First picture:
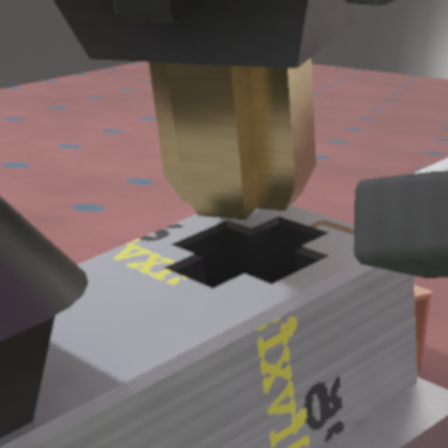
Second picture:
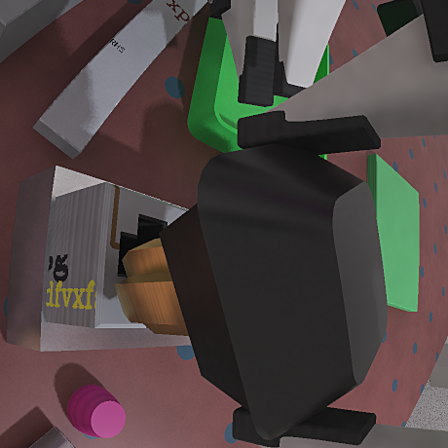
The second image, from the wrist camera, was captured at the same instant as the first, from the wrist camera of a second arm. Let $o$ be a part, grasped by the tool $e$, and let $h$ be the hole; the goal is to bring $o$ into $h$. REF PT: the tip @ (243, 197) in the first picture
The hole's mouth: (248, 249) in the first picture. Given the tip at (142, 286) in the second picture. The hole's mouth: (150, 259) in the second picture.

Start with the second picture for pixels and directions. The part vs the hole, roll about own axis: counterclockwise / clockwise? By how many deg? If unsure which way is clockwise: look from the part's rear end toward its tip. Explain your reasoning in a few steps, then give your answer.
Across its tip, its midline runs from (132, 254) to (152, 316)
Matched to the hole, that would run from (144, 253) to (141, 320)
So it's rolled about 27° counterclockwise
Answer: 27° counterclockwise
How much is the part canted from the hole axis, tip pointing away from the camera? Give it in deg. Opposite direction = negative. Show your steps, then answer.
If it were straight, the part would be seen about 44° from end-on
It's seen about 43° from end-on
Its rear end leans 44 - 43 = 1° towards the camera, so its tip points away from the camera
Answer: 1
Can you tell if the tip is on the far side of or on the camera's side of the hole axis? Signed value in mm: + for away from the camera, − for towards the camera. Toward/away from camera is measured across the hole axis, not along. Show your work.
The second picture: tip at (142, 286), hole at (150, 259)
The first picture: tip at (243, 197), hole at (248, 249)
Let g be the gap along the axis, d the offset away from the second picture's camera, and s the offset downward in the second picture
s ≈ 7.9 mm
In the second picture it looks -2.8 mm out along the axis: 0.71 g + 0.7 d - 0.03 s = -2.8
In the first picture it looks 9.1 mm out along the axis: 0.91 g - 0.29 d + 0.28 s = 9.1
Solving: g = 4.8 mm, d = -8.6 mm
Answer: -8.6
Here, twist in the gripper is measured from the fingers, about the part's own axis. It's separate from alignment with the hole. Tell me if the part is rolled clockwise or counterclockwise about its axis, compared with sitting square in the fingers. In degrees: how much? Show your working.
Across its tip, its midline runs from (132, 254) to (152, 316)
Square in the fingers, that would run from (142, 252) to (143, 320)
So it's rolled about 22° counterclockwise
Answer: 22° counterclockwise
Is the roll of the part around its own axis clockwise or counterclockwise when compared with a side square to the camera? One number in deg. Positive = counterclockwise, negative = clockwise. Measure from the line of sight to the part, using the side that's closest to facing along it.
20
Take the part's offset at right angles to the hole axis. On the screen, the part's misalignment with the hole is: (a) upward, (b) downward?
(b) downward
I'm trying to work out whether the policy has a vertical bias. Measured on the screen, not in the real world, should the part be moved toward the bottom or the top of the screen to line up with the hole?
Top
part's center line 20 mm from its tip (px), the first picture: (232, 80)
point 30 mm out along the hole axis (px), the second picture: (233, 254)
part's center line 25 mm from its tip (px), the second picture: (213, 283)
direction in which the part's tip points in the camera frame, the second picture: [-0.81, 0.02, 0.58]
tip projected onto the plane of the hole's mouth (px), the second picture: (131, 286)
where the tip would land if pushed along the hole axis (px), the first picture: (246, 223)
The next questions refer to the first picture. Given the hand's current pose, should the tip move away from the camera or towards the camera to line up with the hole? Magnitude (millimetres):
11.6 mm towards
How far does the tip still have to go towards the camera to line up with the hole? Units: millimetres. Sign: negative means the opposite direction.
11.6
